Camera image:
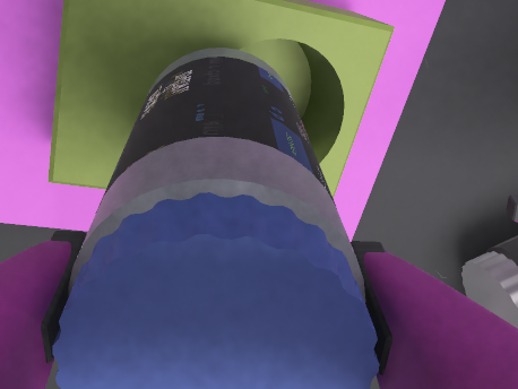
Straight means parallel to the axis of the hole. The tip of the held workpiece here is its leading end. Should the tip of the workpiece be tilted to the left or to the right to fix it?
The tip should be tilted to the left.
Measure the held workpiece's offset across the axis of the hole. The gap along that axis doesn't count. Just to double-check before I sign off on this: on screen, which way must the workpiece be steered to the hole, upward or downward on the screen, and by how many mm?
Downward, 2 mm
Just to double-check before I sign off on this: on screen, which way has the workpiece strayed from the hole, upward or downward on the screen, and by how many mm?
Upward, 2 mm
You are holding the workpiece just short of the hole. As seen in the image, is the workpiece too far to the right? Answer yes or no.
No
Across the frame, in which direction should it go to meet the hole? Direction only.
right
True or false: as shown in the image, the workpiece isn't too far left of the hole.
False
